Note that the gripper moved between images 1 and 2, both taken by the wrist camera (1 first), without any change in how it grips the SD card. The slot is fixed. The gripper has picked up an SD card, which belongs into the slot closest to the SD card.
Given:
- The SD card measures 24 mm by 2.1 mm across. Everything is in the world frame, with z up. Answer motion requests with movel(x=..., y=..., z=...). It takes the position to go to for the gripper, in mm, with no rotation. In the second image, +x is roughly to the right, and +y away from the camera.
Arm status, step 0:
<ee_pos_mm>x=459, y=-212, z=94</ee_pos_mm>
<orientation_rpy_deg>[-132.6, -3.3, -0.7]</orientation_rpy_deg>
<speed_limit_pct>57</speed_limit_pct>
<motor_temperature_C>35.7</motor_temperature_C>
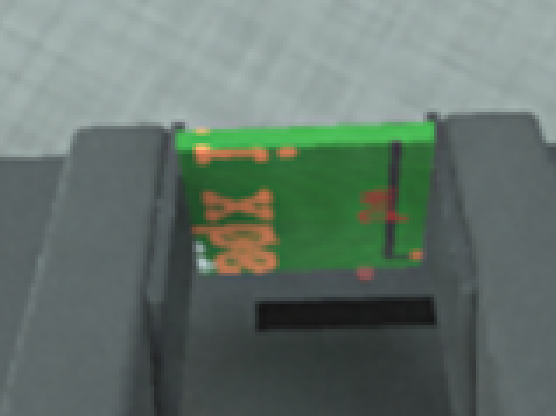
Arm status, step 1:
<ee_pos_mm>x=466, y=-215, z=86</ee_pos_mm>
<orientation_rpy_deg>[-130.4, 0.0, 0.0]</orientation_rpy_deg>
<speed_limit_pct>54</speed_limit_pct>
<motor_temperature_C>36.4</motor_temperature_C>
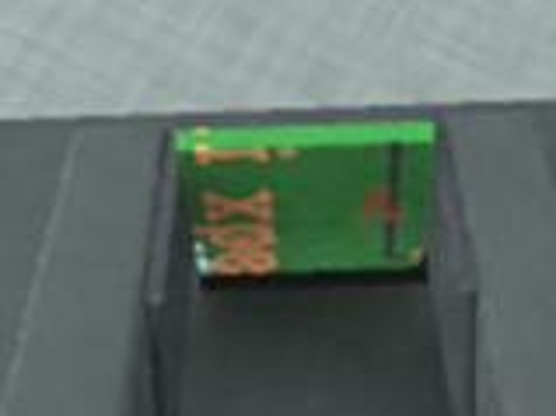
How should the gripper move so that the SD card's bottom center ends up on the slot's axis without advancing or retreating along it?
movel(x=466, y=-215, z=86)
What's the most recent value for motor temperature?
36.4 C
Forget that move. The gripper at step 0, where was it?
x=459, y=-212, z=94
